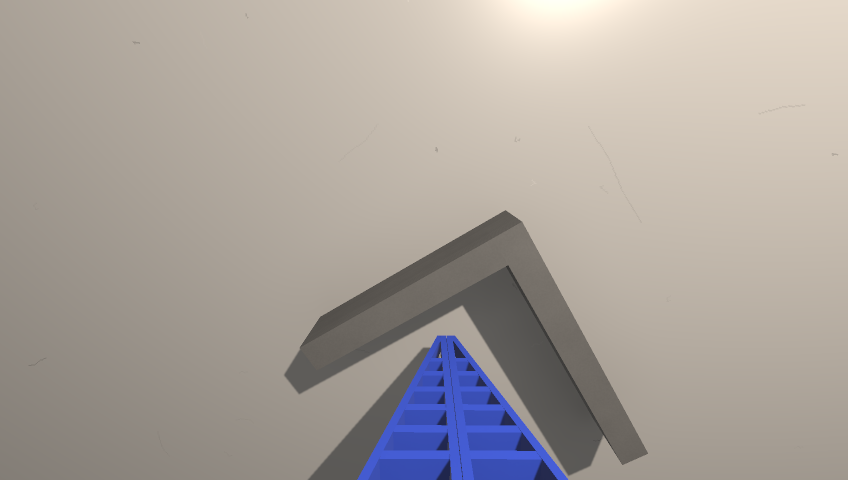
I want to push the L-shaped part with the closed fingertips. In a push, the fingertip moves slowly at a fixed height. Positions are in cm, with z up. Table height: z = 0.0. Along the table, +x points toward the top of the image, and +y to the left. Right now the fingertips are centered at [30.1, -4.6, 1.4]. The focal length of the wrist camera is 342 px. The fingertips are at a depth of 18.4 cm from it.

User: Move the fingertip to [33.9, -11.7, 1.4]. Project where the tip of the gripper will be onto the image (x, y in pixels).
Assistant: [585, 274]

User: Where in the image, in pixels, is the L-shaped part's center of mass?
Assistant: [496, 319]

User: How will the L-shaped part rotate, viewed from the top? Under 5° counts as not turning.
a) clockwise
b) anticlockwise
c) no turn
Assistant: c
